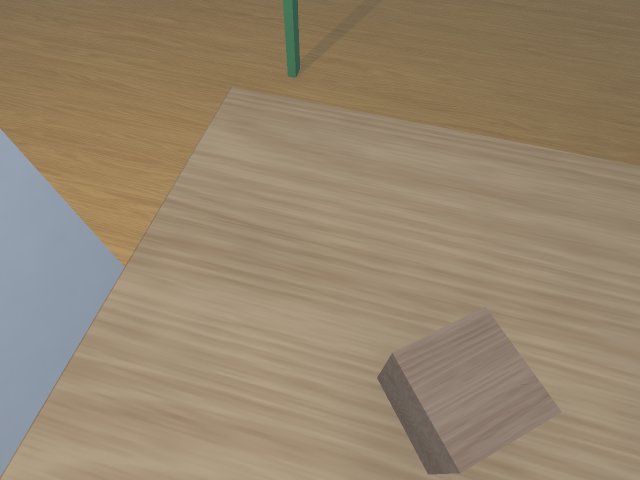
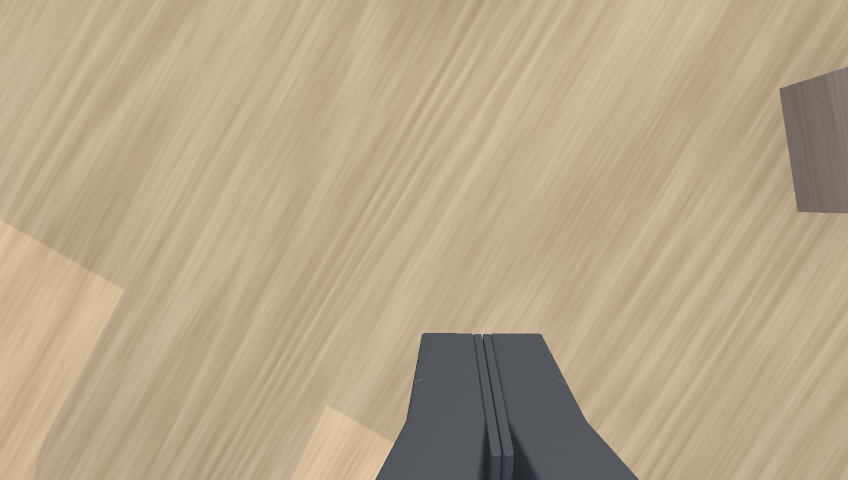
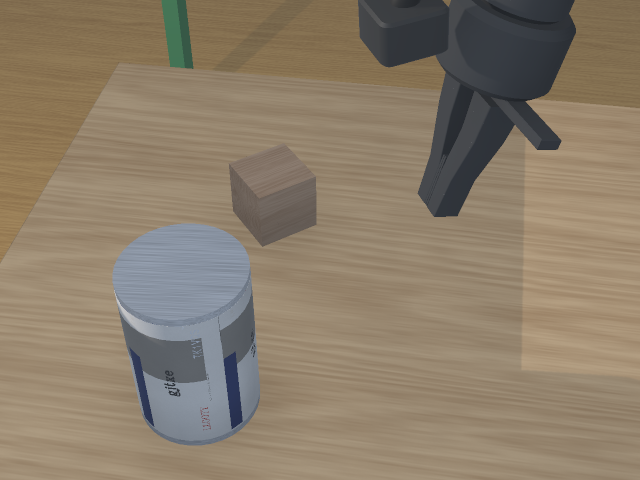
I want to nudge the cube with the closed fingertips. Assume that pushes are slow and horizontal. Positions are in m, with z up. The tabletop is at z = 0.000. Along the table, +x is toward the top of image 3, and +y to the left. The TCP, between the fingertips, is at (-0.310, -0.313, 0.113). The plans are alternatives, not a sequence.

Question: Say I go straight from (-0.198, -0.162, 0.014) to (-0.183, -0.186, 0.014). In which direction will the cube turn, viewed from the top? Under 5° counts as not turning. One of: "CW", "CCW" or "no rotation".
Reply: CW

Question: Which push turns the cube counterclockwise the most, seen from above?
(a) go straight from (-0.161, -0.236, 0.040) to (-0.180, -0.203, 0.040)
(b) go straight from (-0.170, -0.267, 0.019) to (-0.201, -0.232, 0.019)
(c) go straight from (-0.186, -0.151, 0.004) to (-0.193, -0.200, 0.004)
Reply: (a)

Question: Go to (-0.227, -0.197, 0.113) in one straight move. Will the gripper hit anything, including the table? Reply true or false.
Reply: false
